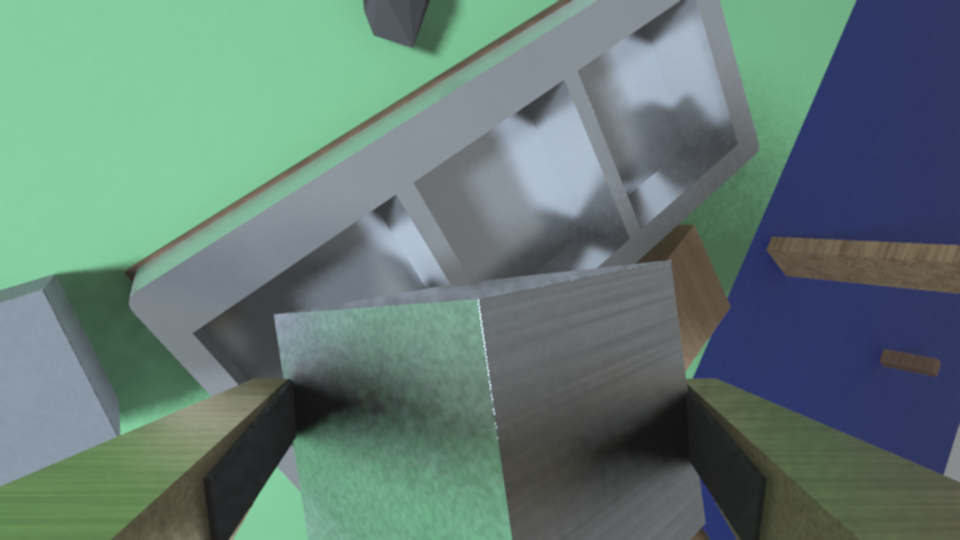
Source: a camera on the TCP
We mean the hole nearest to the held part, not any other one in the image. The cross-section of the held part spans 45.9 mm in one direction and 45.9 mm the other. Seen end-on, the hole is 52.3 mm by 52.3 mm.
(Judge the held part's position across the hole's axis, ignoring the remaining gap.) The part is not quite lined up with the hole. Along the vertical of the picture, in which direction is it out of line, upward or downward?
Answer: Downward
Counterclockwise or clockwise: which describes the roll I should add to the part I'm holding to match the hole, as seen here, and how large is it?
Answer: Counterclockwise, 30°.
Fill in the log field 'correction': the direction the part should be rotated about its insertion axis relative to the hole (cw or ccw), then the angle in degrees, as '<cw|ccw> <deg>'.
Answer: ccw 30
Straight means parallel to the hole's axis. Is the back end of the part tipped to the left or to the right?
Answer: right
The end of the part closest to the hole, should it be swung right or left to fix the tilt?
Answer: It should be swung right.
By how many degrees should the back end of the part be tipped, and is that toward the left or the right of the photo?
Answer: 14°, toward the left.
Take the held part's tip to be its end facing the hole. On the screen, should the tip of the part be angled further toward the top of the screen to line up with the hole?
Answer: Yes
